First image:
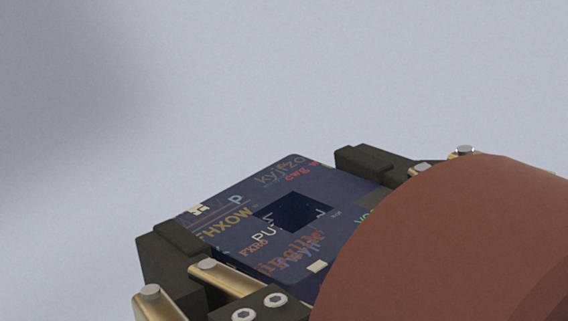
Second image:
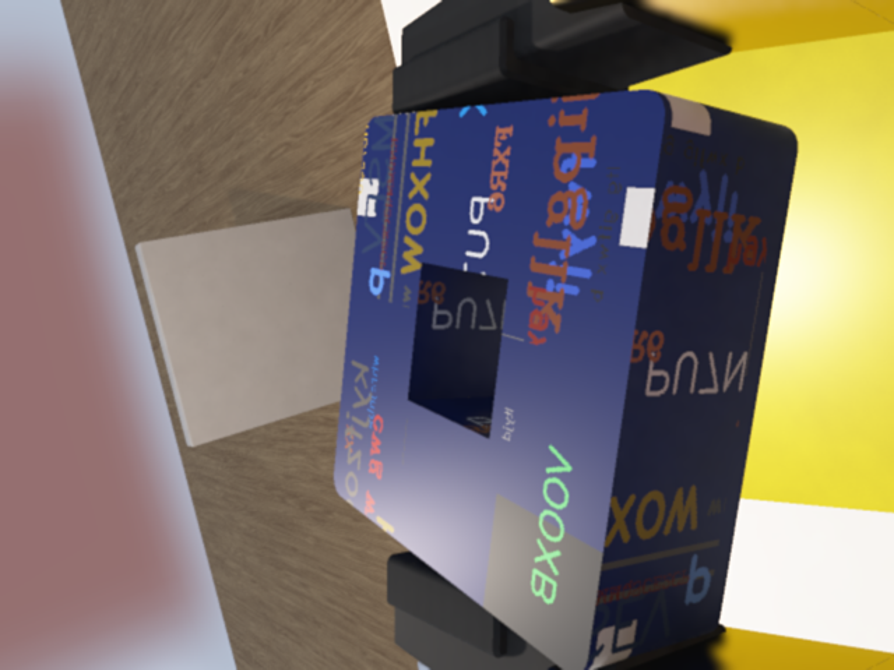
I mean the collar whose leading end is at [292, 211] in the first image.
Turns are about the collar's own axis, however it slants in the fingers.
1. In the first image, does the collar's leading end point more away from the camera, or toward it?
toward
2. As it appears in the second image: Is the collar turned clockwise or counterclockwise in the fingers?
clockwise
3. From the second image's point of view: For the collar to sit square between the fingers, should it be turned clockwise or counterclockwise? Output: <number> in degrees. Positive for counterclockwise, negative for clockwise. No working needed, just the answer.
9.9
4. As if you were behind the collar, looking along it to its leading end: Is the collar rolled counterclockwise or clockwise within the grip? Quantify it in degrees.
clockwise, 9.9°
